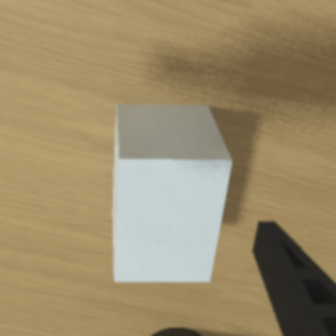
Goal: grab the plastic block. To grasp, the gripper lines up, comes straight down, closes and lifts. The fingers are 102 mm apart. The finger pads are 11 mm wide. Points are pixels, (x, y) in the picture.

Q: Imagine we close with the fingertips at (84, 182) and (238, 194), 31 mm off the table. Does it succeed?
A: Yes.
